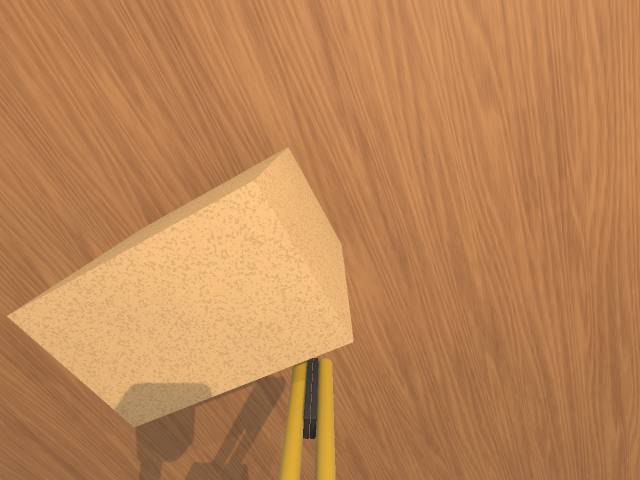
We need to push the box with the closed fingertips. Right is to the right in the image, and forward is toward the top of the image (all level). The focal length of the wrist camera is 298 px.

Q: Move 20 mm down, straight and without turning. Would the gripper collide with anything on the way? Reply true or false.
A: false

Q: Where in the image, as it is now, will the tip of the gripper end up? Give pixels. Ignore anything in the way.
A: (314, 338)

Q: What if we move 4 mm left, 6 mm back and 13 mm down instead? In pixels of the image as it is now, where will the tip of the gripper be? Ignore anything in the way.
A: (306, 356)

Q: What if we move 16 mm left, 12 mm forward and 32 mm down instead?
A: (286, 307)
